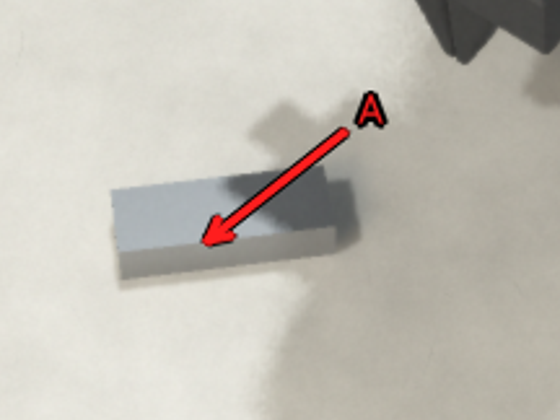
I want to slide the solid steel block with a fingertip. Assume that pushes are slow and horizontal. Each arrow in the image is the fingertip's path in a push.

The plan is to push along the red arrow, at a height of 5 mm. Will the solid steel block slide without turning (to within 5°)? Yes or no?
No
